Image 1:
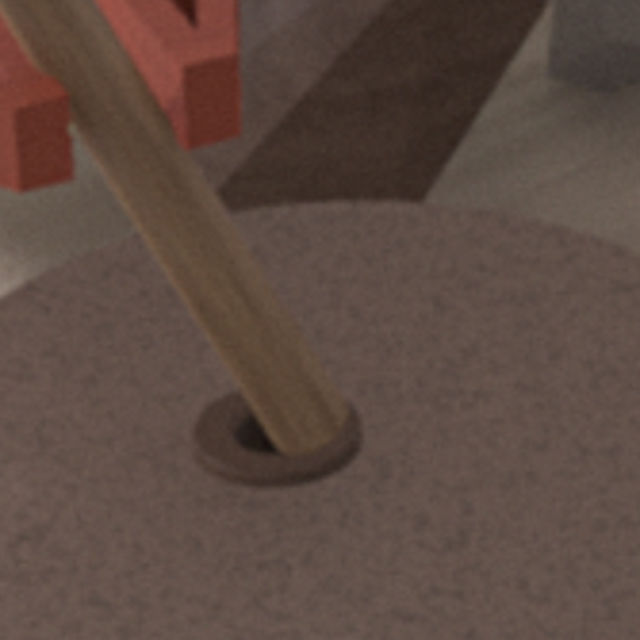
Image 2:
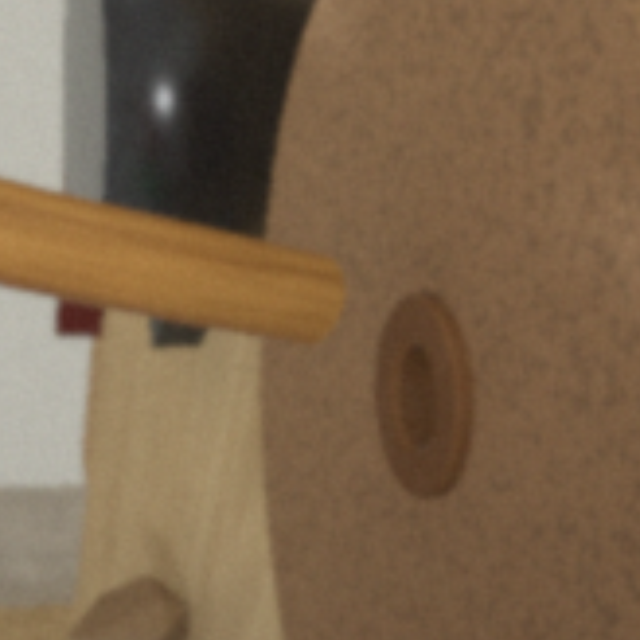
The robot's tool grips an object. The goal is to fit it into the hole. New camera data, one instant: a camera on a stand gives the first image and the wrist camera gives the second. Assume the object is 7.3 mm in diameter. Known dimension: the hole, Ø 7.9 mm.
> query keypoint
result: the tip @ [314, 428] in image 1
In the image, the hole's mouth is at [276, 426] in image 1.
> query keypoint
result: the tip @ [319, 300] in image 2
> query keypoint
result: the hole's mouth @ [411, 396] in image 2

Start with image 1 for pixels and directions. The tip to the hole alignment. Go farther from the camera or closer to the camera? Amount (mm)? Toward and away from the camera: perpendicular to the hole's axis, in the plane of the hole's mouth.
farther, 9.1 mm

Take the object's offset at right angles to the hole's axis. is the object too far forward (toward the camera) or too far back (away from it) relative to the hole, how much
too far forward, 9.1 mm

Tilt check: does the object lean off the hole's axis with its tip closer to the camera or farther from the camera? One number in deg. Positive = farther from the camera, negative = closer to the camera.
6

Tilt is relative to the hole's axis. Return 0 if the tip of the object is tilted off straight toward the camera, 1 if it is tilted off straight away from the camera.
1

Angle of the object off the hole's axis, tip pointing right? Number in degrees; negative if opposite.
24

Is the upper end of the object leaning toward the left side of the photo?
Yes
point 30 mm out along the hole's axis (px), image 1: [258, 140]
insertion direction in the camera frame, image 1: [0.06, 0.93, 0.36]
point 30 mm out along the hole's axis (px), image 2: [16, 421]
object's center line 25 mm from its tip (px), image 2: [44, 242]
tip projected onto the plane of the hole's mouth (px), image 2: [381, 296]
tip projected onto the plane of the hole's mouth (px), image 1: [317, 479]

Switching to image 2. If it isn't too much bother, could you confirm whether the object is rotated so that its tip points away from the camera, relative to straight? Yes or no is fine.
Yes

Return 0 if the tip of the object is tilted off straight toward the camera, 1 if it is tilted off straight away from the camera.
1
